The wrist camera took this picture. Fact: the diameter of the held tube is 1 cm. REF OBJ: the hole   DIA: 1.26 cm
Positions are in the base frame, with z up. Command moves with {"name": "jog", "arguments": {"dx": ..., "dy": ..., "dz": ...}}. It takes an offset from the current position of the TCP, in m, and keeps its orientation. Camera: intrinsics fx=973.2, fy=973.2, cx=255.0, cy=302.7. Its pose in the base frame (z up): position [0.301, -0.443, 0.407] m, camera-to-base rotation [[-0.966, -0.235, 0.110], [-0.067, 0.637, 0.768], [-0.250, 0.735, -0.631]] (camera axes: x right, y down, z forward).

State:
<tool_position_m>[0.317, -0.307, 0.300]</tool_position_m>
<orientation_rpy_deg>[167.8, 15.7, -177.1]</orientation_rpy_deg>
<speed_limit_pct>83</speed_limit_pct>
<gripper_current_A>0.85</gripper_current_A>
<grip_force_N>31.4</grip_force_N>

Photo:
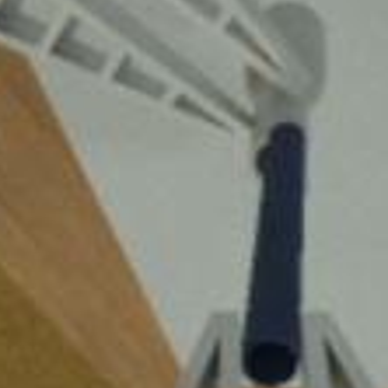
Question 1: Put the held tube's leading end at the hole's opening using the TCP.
{"name": "jog", "arguments": {"dx": 0.002, "dy": 0.012, "dz": -0.004}}
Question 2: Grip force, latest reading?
31.4 N
